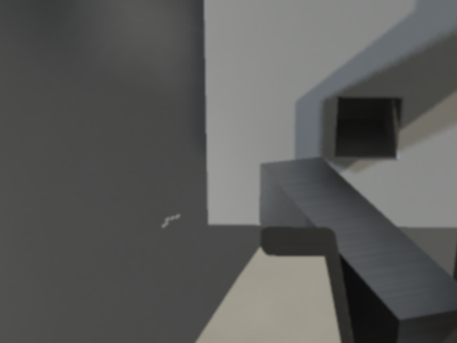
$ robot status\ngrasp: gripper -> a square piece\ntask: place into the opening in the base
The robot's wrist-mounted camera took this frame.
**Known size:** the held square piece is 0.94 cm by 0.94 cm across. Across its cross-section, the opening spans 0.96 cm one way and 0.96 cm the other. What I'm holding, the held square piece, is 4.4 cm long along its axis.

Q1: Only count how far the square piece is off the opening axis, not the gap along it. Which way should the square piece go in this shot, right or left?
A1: It should go right.
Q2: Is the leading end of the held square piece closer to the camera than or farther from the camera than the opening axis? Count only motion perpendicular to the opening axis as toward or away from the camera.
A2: Farther
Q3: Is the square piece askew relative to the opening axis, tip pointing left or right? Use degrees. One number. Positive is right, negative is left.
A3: -18
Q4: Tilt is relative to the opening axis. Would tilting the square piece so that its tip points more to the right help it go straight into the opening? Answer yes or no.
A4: yes
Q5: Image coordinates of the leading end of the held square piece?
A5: x=289, y=189
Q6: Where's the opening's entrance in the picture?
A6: x=368, y=128
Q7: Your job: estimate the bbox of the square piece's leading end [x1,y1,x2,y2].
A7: [259, 156, 320, 222]
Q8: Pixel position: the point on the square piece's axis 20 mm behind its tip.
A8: x=344, y=249
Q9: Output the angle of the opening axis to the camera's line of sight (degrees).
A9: 21
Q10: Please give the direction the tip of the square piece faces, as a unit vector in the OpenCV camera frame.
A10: [-0.31, -0.41, 0.86]
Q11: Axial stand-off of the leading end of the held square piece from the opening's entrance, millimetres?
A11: 7.1 mm
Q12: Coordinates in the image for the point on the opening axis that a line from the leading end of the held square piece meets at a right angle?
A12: x=373, y=145
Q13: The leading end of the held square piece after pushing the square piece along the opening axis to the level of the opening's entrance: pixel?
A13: x=288, y=171
